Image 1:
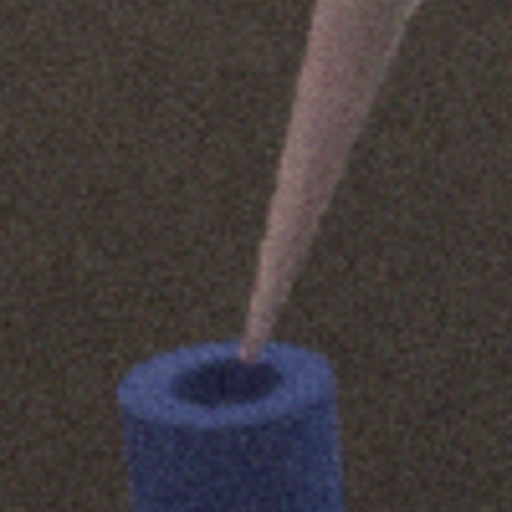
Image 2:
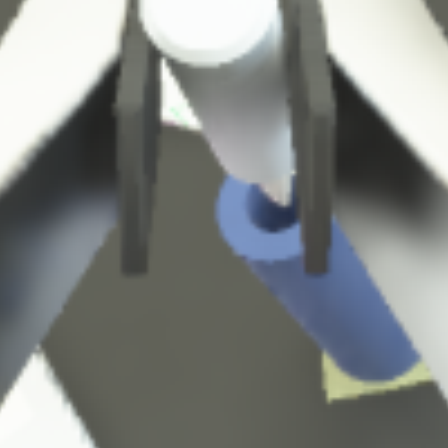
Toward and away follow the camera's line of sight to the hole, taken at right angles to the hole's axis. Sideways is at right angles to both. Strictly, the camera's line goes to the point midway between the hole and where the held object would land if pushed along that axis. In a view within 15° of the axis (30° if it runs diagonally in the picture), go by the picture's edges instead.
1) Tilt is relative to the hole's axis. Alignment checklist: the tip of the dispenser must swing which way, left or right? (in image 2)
right
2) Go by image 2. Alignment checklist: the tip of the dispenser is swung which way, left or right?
left
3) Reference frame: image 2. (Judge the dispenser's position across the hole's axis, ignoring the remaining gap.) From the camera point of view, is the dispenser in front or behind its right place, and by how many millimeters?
In front, 3 mm
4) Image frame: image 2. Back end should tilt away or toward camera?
away
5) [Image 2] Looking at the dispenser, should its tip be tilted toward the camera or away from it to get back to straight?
toward
